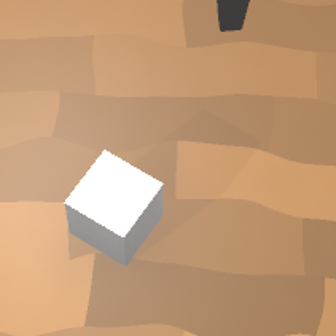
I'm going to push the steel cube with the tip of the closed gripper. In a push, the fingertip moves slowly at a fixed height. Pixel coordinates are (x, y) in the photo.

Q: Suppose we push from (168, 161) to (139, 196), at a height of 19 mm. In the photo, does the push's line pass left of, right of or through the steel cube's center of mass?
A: Right of it

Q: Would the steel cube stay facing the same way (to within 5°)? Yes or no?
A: No
